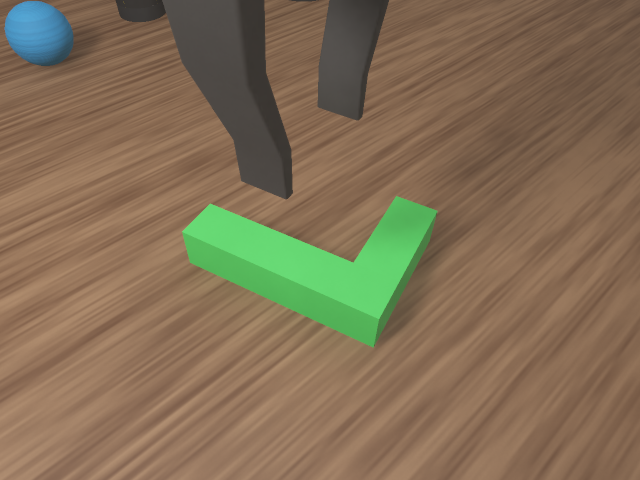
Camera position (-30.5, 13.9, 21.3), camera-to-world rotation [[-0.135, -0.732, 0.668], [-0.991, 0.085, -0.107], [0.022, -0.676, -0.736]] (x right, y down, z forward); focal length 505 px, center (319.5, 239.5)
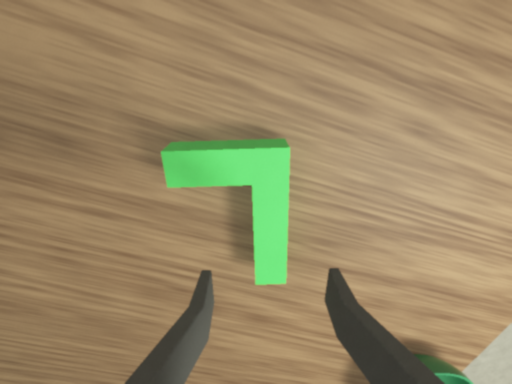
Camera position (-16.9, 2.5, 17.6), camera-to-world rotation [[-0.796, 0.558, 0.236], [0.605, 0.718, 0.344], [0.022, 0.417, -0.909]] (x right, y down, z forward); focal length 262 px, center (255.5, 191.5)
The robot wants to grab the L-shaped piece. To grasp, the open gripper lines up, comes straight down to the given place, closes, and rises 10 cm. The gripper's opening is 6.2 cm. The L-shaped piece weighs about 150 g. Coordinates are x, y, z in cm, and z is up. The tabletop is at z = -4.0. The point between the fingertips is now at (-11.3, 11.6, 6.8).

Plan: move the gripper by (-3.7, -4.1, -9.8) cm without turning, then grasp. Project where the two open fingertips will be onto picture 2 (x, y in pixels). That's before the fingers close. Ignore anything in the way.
(230, 143) and (307, 142)

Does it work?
No

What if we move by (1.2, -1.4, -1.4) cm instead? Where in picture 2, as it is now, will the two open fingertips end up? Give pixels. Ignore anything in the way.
(185, 264) and (291, 263)

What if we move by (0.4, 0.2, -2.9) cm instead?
(216, 258) and (311, 256)

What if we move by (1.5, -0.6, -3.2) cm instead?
(196, 255) and (290, 254)

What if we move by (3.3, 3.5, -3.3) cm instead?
(216, 302) and (300, 300)

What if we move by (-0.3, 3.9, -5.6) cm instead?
(256, 261) and (335, 259)

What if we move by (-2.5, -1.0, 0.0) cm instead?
(237, 252) and (358, 251)

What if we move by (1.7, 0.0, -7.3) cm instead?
(208, 230) and (284, 229)

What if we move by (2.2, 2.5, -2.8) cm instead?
(217, 292) and (306, 291)
